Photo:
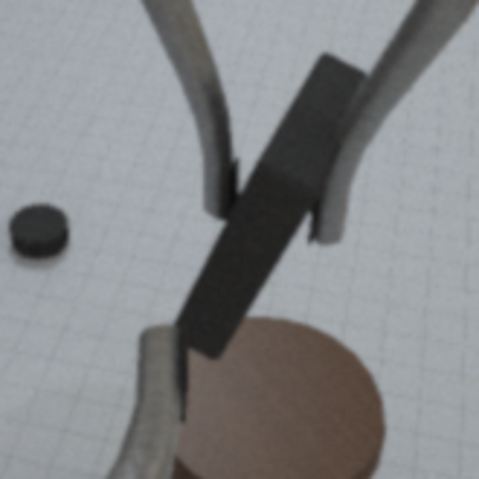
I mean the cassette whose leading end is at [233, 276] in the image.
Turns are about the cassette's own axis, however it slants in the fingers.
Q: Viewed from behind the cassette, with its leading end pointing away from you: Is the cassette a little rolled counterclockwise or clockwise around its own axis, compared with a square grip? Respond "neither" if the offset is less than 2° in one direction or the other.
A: counterclockwise
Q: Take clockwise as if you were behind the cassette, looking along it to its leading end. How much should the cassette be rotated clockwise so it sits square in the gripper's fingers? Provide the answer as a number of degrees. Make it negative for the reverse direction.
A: 19
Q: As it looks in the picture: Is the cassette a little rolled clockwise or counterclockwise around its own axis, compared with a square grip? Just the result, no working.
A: clockwise
